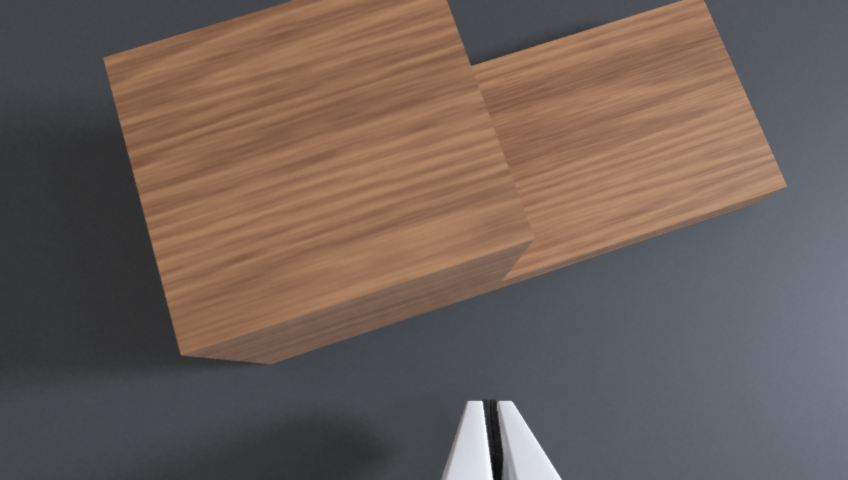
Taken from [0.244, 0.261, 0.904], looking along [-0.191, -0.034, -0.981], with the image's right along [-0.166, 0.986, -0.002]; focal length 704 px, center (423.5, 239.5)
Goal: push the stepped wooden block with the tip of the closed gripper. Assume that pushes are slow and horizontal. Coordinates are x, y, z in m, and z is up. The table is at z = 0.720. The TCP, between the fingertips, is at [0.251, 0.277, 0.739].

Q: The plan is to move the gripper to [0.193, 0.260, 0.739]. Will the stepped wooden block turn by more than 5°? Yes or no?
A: Yes

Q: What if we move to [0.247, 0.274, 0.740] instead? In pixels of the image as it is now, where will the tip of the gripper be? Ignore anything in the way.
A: [477, 402]

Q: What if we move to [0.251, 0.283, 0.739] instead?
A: [515, 427]

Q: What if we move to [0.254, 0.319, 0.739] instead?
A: [669, 469]
